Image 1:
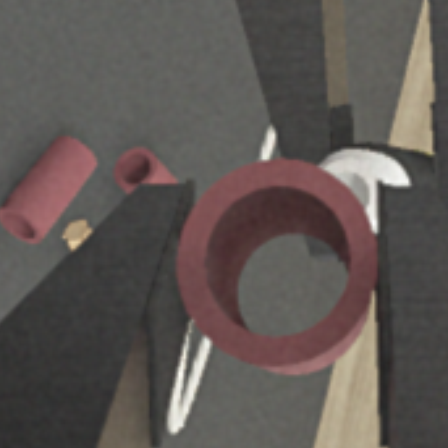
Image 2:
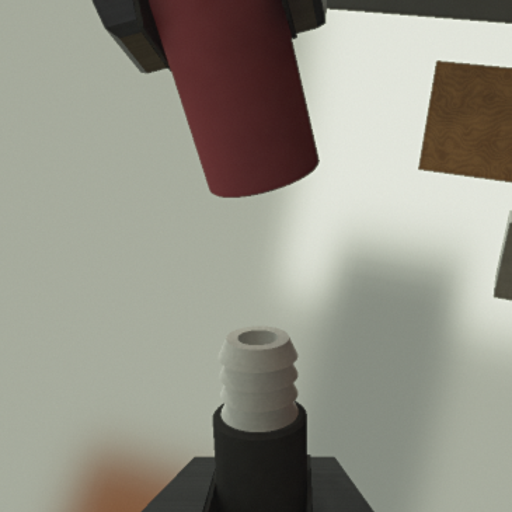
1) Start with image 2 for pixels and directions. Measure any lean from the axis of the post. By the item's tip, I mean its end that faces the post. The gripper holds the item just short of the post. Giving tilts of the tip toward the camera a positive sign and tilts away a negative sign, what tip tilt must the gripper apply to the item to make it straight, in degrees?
+7.7°

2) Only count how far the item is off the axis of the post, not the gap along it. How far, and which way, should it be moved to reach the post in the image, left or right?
2 mm left

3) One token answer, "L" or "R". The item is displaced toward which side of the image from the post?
R

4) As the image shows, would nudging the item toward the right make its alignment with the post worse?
Yes

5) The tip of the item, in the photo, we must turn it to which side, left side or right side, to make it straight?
left

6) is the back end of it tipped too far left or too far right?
left

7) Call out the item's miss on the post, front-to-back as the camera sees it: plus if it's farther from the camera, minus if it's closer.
+10 mm

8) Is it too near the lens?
No

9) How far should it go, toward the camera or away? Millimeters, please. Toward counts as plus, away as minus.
+10 mm
